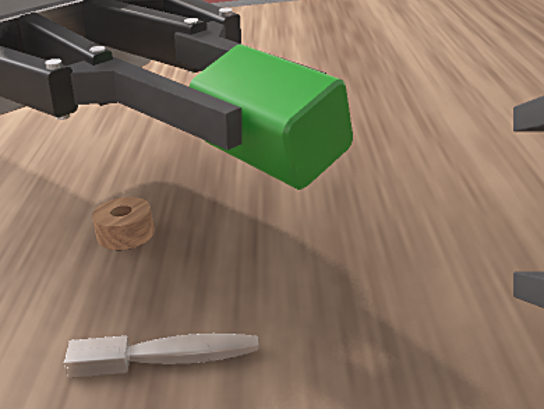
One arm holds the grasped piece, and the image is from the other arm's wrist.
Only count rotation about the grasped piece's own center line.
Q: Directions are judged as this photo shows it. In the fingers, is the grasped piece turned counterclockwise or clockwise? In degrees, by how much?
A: 17.9° counterclockwise
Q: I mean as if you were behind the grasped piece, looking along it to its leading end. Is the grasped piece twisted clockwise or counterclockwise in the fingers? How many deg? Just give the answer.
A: 17.9° clockwise
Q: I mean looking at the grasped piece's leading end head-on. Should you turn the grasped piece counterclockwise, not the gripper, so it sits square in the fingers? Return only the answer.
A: no
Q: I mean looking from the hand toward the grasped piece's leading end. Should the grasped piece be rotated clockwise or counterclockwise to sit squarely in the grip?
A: counterclockwise
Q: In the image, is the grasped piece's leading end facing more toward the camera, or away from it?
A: toward
